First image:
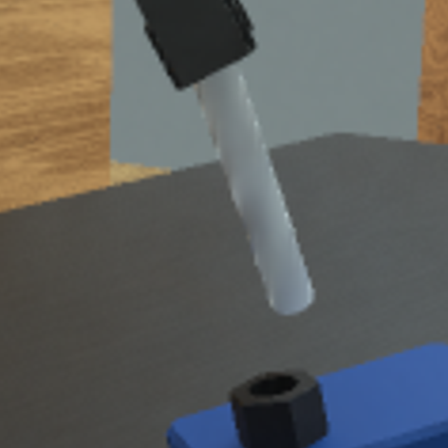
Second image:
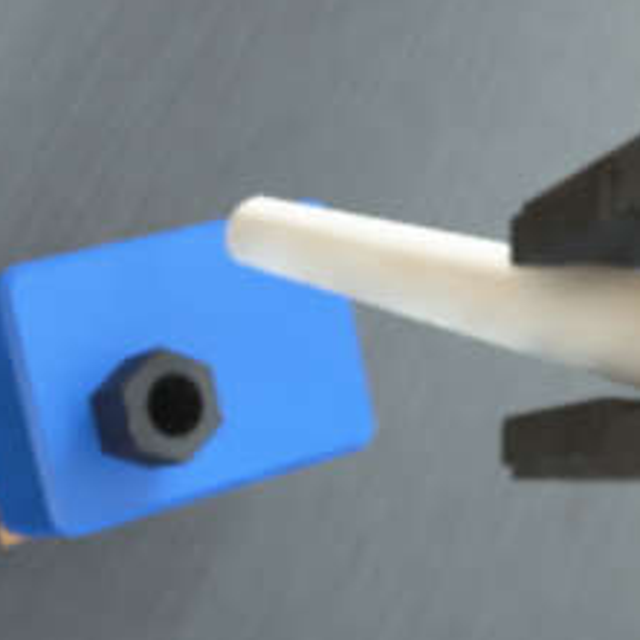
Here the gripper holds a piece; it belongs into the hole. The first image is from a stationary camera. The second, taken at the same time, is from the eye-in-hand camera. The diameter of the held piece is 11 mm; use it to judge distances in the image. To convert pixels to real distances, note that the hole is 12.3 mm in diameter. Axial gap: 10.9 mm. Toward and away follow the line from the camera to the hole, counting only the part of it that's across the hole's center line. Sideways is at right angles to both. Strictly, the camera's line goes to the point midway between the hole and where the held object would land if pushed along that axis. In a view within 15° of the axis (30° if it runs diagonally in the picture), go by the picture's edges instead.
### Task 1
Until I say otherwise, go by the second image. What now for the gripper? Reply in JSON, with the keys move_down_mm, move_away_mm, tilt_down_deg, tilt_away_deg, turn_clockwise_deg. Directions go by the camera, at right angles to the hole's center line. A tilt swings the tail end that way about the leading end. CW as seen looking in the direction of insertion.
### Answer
{"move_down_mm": 24.7, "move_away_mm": -17.9, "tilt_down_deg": -19, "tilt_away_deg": 14, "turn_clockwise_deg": 0}
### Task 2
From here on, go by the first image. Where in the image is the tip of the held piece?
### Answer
(292, 298)
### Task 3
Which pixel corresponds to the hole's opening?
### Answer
(273, 386)
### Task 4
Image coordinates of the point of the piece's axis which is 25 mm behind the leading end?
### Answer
(267, 224)
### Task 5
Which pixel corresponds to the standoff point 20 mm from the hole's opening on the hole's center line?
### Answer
(258, 307)
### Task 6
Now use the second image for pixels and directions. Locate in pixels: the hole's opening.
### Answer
(175, 405)
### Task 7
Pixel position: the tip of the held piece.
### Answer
(254, 232)
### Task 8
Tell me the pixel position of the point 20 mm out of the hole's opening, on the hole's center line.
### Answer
(243, 390)
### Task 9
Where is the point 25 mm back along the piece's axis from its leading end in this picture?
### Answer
(333, 251)
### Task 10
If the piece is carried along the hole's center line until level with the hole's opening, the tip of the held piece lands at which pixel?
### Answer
(217, 248)
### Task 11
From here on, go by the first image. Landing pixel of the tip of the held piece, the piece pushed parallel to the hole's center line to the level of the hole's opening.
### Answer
(300, 339)
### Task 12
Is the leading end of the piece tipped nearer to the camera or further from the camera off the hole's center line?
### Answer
Further
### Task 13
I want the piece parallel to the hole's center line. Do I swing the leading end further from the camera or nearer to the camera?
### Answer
Nearer
